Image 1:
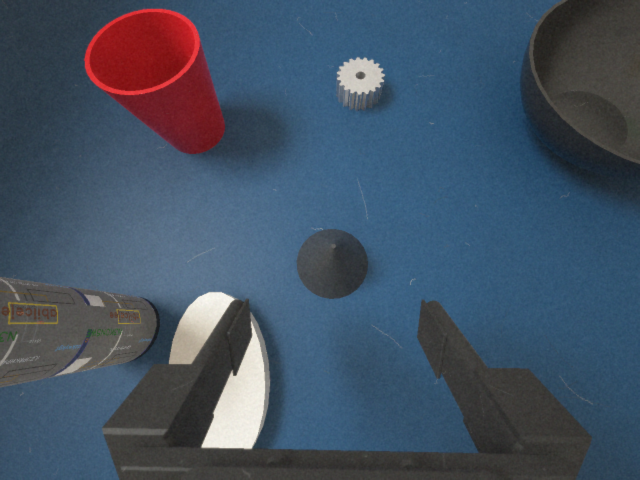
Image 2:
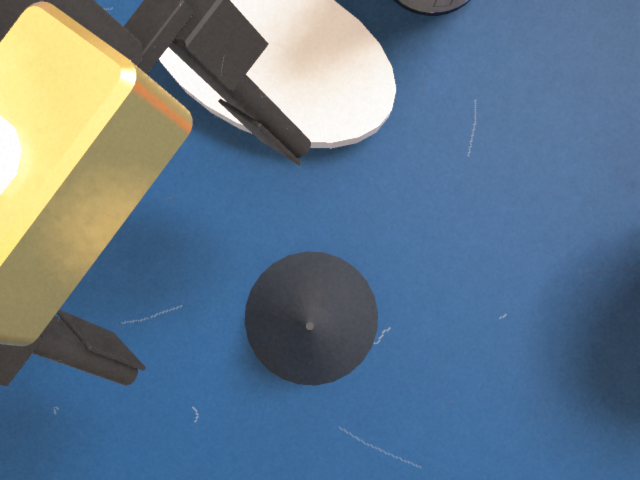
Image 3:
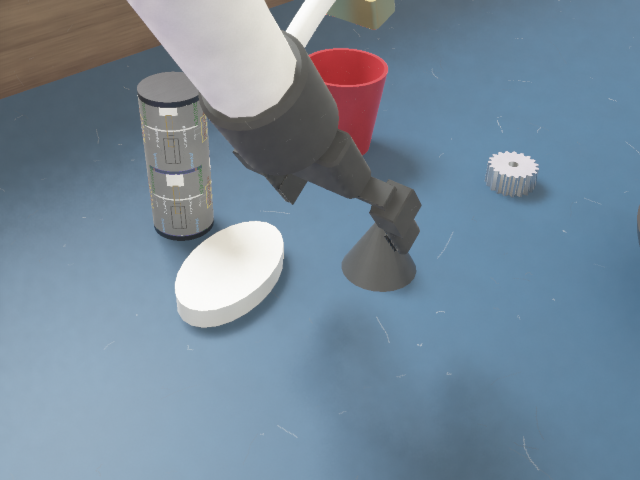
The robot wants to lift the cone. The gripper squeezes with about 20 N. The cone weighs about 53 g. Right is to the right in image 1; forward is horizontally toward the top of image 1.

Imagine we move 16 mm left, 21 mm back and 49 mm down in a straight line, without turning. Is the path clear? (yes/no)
yes
